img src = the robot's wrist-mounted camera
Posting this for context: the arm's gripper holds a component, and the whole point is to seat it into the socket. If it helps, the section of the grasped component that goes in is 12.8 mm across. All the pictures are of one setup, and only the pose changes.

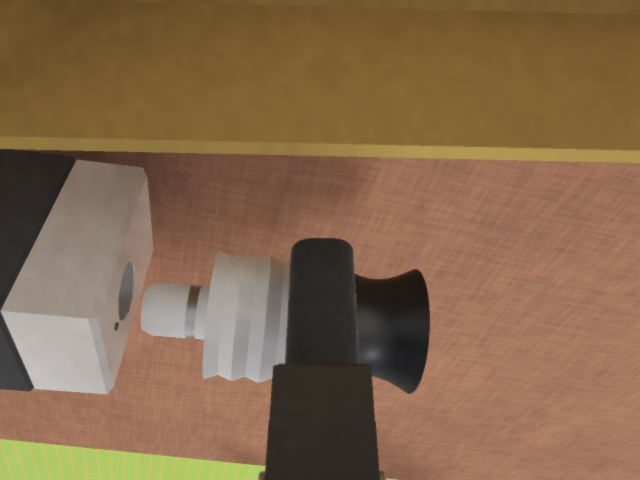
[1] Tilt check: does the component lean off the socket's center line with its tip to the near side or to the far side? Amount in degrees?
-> far side, 1°
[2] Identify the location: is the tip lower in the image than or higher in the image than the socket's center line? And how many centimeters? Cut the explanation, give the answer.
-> lower, 0.4 cm
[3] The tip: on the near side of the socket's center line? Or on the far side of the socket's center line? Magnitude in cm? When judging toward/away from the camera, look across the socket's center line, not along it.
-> near side, 0.2 cm
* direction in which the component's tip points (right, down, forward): [-0.99, -0.10, -0.11]
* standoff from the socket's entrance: 0.6 cm

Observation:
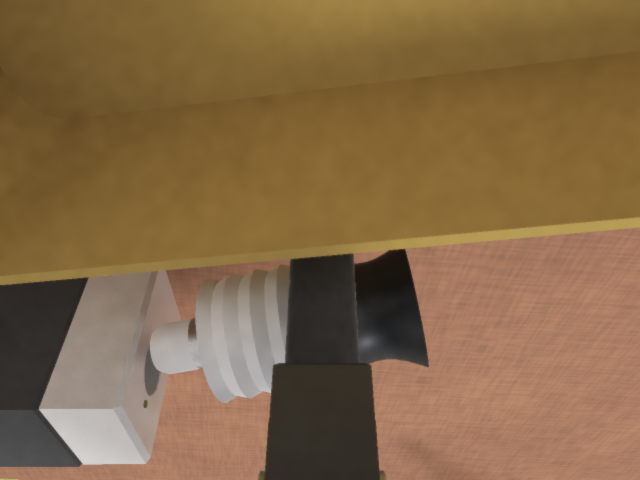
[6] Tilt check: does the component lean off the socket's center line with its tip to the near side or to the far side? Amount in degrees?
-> far side, 8°
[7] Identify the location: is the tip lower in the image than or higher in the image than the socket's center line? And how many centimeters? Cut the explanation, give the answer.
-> higher, 0.4 cm
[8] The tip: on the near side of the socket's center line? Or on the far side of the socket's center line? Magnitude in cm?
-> near side, 0.9 cm
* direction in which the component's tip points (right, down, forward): [-0.98, 0.20, 0.09]
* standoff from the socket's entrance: 0.4 cm

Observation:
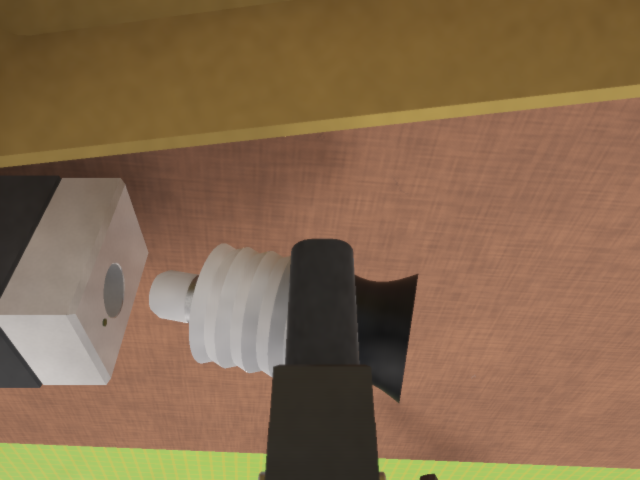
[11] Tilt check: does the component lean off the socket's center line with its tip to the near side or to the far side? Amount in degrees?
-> far side, 9°
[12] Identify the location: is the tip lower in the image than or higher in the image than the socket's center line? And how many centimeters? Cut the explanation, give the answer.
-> lower, 0.1 cm
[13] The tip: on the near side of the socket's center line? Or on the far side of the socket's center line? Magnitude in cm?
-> near side, 0.4 cm
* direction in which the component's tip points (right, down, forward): [-0.97, -0.14, 0.18]
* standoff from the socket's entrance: 1.3 cm

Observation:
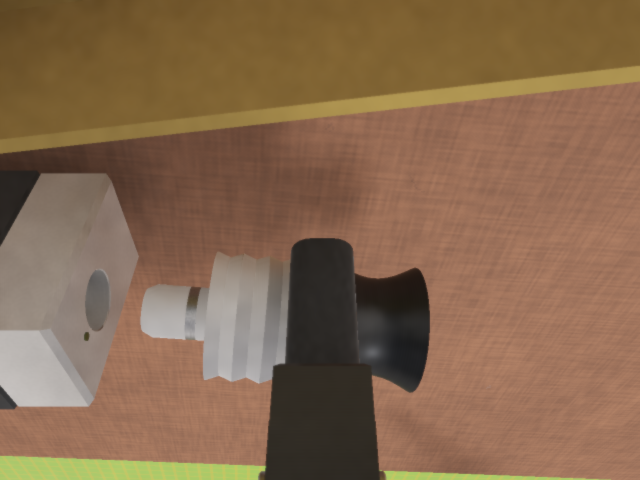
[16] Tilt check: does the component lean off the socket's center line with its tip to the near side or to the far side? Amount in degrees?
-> near side, 7°
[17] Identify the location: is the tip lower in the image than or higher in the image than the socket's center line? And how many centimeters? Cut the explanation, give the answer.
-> lower, 0.2 cm
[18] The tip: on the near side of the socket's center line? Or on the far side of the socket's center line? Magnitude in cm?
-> far side, 0.1 cm
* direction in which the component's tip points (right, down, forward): [-0.99, -0.09, -0.10]
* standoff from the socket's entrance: 1.1 cm

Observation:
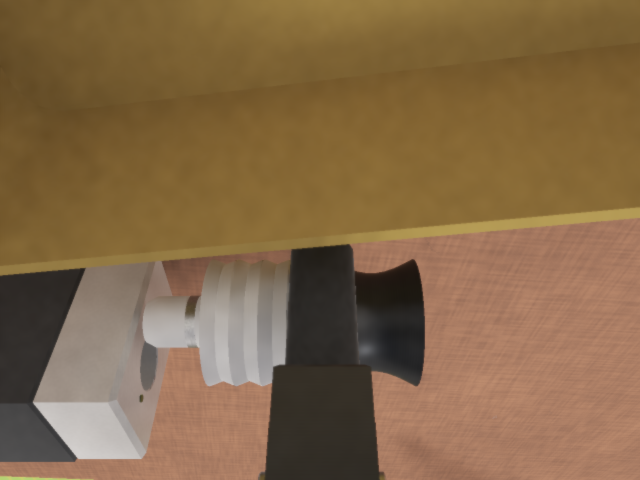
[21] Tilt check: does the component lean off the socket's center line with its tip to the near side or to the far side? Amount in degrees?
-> 0°
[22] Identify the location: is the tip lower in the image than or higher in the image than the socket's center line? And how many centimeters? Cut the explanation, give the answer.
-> higher, 1.0 cm
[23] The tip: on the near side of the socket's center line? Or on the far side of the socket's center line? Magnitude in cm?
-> near side, 1.2 cm
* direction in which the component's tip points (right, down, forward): [-1.00, 0.00, 0.00]
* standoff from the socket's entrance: 0.3 cm

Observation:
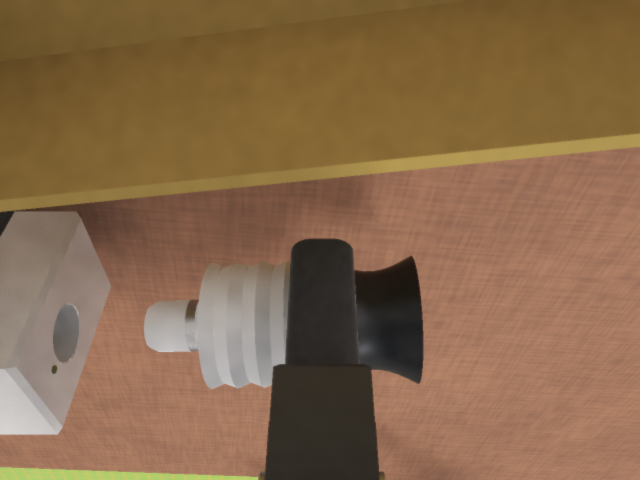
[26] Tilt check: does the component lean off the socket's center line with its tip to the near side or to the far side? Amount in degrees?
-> far side, 2°
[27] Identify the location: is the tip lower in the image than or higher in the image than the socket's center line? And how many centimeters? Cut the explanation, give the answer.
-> higher, 0.2 cm
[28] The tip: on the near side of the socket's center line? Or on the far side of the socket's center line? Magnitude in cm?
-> near side, 0.2 cm
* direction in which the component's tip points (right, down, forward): [-1.00, 0.04, 0.04]
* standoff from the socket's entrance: 2.2 cm

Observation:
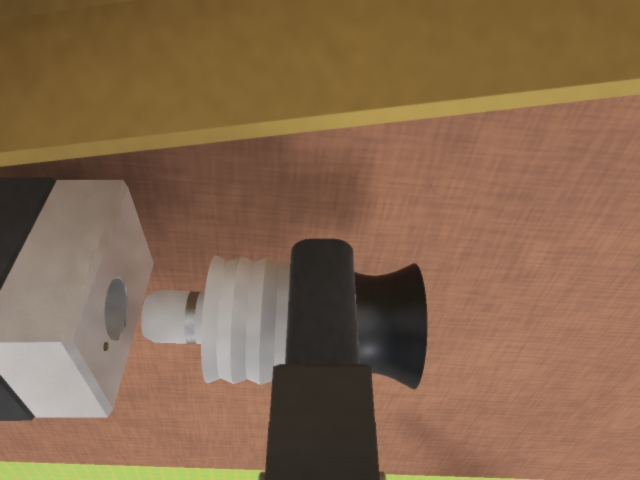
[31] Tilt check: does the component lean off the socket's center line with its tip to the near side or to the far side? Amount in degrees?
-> near side, 3°
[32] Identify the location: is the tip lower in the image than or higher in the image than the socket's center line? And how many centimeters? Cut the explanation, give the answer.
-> lower, 0.2 cm
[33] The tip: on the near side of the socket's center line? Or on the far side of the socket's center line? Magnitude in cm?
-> far side, 0.5 cm
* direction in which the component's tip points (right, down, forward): [-1.00, -0.04, -0.05]
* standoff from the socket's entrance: 0.6 cm

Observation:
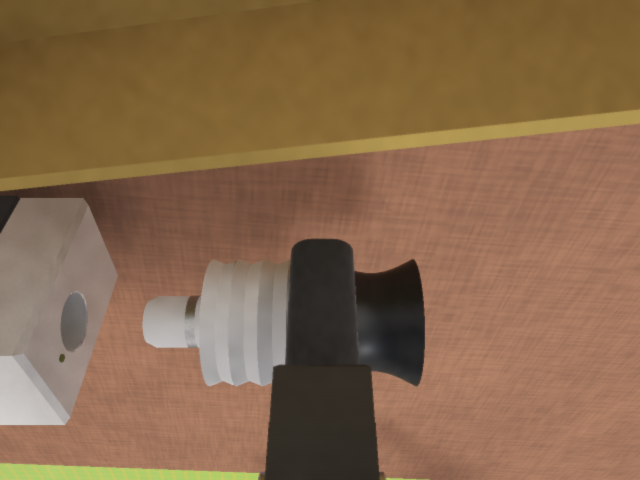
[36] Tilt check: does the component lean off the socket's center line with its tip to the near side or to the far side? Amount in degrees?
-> 0°
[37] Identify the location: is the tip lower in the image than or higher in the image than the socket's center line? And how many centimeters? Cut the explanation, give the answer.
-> 0.0 cm
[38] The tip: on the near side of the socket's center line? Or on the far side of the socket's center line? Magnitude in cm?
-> 0.0 cm
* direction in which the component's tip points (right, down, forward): [-1.00, 0.00, 0.00]
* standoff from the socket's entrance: 1.9 cm
